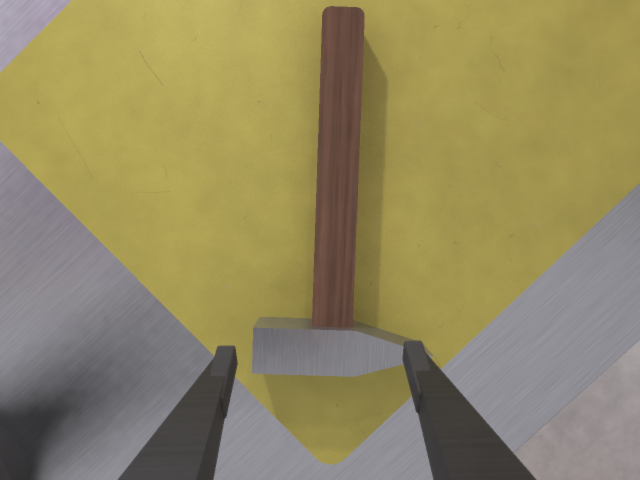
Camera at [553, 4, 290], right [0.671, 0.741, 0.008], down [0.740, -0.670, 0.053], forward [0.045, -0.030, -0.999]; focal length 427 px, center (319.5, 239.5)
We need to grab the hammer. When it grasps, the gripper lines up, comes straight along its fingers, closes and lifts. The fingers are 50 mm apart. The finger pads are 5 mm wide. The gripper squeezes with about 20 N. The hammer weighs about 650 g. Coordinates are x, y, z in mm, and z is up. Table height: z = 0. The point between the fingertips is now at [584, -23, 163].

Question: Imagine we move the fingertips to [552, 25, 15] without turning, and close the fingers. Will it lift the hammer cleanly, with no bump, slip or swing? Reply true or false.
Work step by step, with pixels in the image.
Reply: Open fingertips: [301, 195] and [379, 193]
Their height above the table: 15 mm
Way in: clear.
The fingers overlap it by 8 mm from their tips.
Width at the pads: 26 mm
Once gripped, the pads press on it about 5° from head-on.
Weight: about 650 g
Center of mass: [326, 327]
That's more twist than the pads can resist.
Answer: false

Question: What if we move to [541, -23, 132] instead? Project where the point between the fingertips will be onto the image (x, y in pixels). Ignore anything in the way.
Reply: [240, 240]

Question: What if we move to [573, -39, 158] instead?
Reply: [257, 356]

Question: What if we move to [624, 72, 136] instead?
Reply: [589, 235]

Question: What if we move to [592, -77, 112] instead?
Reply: [236, 412]

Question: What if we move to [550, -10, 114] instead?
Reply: [286, 235]

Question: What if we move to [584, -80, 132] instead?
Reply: [207, 425]

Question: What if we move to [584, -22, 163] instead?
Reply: [322, 351]

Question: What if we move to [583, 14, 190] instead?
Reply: [434, 283]
